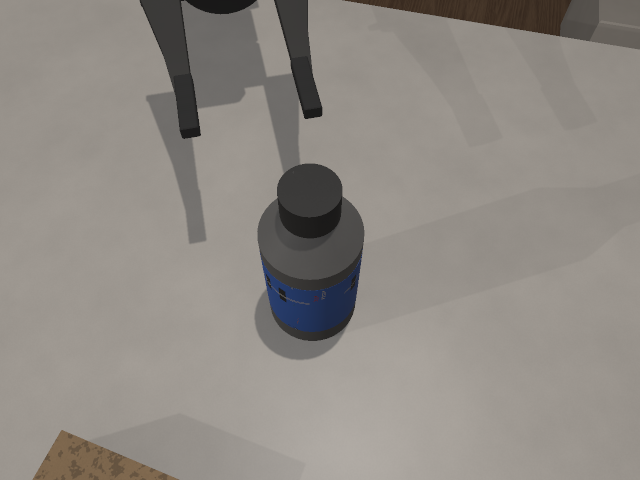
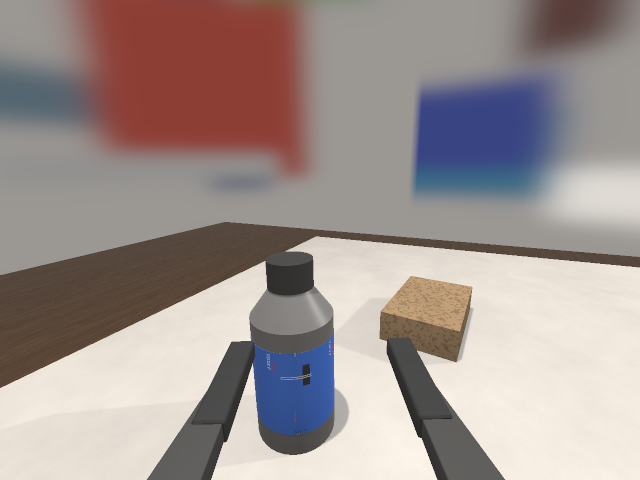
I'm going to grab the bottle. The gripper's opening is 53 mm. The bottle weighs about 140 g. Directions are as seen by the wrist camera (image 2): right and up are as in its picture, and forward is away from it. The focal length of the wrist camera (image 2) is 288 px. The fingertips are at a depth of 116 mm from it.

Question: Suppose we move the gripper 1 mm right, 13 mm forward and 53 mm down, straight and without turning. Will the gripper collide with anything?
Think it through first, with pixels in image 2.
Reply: Path of the gripper's tip: (320, 347) to (322, 454)
Height above the table: 96 mm to 41 mm
Nothing is in the way.
Answer: No

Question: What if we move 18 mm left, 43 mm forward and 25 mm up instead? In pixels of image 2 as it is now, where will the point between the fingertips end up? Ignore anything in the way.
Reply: (288, 273)

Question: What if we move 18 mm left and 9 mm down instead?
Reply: (277, 370)
